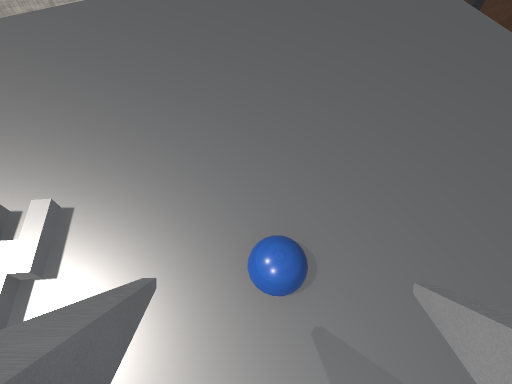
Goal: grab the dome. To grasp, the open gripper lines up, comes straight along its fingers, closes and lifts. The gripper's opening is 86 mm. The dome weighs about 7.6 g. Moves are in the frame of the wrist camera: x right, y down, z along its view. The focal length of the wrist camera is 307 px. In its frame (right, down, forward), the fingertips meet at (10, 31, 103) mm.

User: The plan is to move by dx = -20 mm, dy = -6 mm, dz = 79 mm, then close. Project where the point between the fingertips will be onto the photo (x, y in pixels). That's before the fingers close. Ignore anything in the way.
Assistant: (239, 234)

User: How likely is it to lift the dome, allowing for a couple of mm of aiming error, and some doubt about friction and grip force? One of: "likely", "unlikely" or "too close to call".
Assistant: unlikely

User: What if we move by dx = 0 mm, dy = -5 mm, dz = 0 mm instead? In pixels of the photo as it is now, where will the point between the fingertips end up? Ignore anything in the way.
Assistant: (284, 270)

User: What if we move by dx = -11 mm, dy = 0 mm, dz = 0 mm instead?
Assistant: (251, 285)
